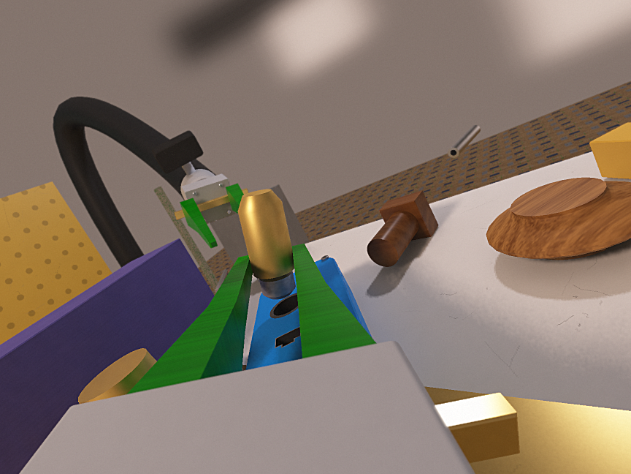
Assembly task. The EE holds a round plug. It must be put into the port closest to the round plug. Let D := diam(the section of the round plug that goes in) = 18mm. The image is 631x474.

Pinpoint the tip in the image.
x=280, y=293
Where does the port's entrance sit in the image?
x=288, y=304
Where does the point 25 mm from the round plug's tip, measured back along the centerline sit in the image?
x=269, y=249
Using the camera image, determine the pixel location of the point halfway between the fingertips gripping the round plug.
x=272, y=255
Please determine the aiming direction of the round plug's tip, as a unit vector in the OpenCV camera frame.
[0.20, 0.96, 0.21]
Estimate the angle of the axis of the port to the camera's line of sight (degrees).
68°
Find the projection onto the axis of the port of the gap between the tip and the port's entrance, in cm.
0.91 cm
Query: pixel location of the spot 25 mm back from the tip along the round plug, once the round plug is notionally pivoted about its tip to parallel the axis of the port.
x=257, y=253
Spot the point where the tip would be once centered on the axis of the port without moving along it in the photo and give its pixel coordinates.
x=280, y=290
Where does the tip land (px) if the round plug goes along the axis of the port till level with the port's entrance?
x=288, y=307
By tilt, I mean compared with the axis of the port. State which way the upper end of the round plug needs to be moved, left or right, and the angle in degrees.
Left, 15 degrees
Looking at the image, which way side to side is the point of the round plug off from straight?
Left
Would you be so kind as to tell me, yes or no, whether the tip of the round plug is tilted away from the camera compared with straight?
Yes
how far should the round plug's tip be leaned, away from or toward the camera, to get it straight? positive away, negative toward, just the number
-6°
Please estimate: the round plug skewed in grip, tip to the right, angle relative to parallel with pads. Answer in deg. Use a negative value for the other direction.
0
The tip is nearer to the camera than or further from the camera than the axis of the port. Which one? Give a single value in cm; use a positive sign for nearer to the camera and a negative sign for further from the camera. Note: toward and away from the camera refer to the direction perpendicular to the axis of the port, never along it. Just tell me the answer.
0.36
